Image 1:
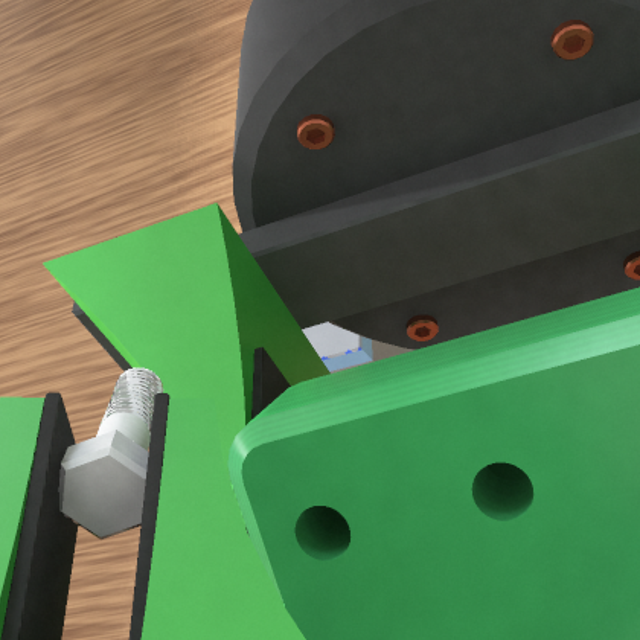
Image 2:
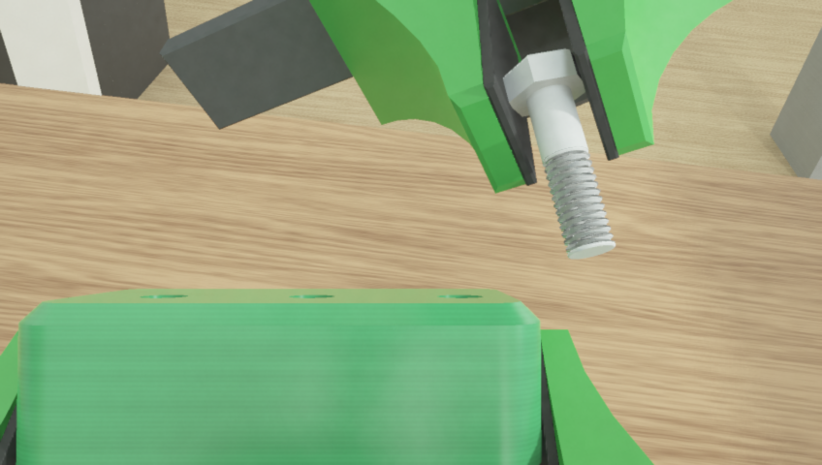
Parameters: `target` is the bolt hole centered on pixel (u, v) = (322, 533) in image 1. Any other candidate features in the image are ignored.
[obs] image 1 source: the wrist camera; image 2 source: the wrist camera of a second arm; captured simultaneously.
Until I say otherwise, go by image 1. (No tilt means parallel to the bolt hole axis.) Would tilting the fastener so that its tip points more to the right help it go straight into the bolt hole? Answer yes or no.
yes

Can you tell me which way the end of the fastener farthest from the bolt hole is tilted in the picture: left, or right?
Right

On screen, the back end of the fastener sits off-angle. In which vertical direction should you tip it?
Up

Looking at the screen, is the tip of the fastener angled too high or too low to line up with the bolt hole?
Too high

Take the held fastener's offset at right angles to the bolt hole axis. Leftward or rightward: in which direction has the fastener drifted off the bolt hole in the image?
Leftward

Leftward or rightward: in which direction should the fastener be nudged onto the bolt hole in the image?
Rightward

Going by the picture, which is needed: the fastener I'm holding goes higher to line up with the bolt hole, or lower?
lower
